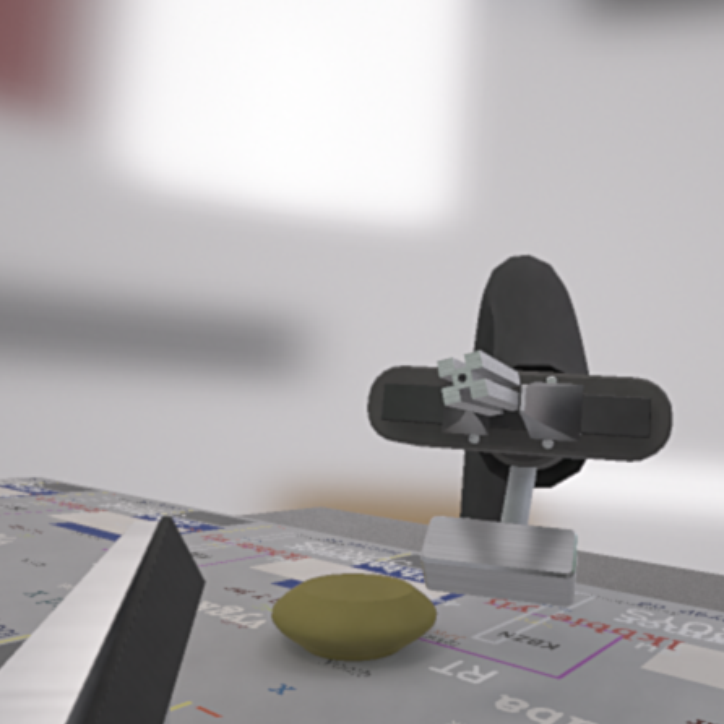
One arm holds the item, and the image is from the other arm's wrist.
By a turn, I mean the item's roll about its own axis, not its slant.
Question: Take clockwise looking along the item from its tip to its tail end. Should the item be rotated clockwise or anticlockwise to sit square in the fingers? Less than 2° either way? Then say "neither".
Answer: Clockwise
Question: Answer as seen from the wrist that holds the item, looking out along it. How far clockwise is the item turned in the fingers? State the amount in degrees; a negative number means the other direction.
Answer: +16
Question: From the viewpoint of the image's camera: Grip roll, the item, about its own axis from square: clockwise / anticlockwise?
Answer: Anticlockwise
